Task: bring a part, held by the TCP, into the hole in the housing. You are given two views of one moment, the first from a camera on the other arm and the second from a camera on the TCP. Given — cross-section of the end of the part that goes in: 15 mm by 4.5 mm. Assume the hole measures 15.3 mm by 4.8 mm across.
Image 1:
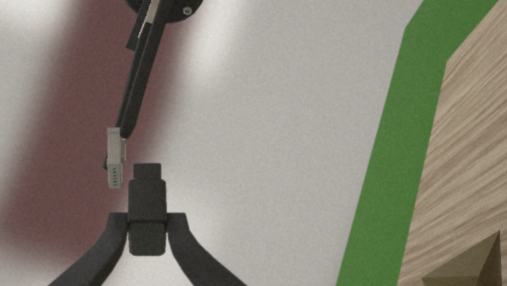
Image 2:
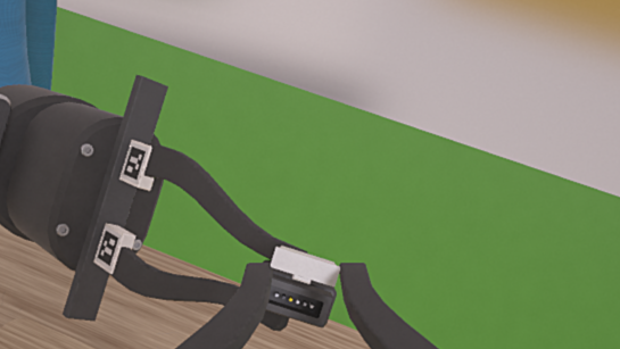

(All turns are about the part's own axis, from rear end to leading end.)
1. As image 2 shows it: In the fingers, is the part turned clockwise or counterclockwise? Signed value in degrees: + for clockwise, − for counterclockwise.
17.8
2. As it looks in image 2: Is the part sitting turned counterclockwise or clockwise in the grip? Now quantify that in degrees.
17.8° clockwise
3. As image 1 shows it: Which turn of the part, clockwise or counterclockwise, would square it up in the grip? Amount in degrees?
17.8° clockwise
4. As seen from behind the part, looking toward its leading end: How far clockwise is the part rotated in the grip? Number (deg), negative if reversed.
17.8
